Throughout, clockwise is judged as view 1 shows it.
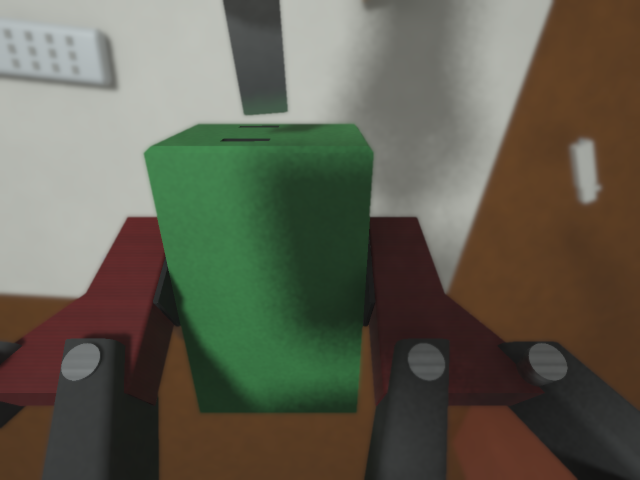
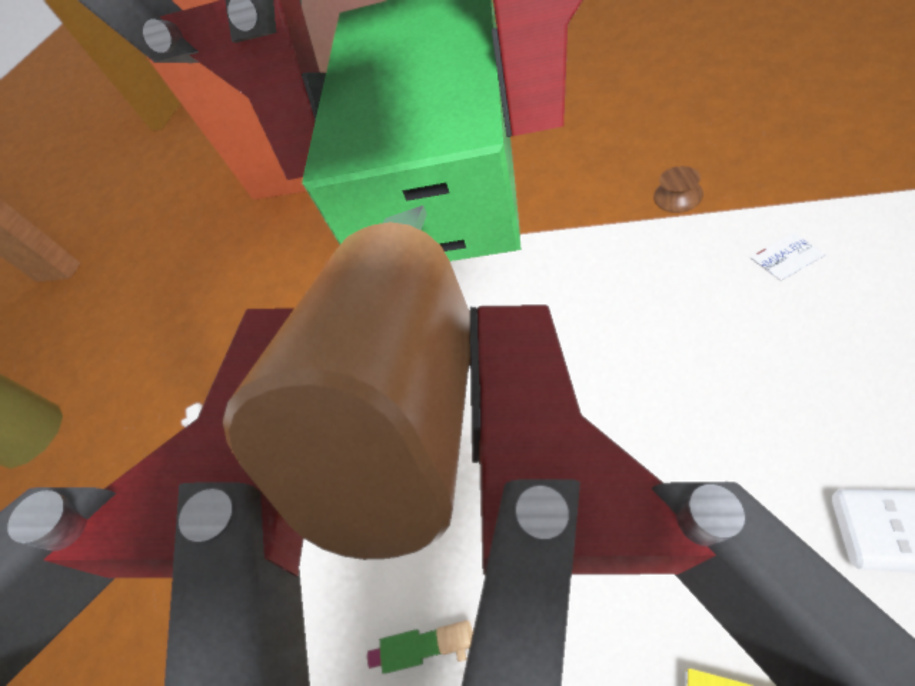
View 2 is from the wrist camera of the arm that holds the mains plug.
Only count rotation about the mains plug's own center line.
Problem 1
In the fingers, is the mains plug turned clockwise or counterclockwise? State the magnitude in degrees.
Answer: counterclockwise, 18.8°
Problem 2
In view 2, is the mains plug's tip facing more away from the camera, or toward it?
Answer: away
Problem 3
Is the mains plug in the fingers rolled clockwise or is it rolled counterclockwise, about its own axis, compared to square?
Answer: counterclockwise
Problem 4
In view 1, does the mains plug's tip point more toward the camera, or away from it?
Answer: away
